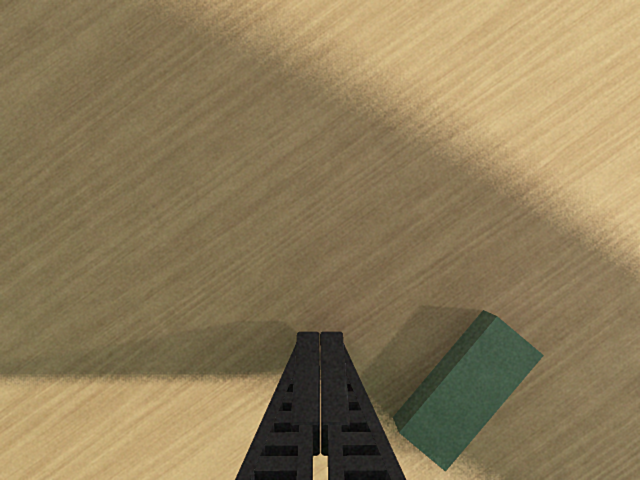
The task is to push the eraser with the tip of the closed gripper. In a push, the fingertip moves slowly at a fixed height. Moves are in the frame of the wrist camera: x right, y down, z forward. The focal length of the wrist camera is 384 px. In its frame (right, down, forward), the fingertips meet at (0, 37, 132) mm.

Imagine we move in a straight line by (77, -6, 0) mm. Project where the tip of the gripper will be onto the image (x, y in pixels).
(542, 330)

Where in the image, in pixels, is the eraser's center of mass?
(465, 387)

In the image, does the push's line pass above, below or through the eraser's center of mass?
Above it

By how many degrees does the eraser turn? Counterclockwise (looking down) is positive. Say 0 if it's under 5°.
-36

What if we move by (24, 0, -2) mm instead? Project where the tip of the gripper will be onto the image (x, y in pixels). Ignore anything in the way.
(391, 347)

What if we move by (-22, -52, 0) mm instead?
(254, 195)

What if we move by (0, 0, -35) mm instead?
(319, 384)

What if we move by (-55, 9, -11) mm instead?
(146, 384)

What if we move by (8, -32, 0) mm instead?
(343, 252)
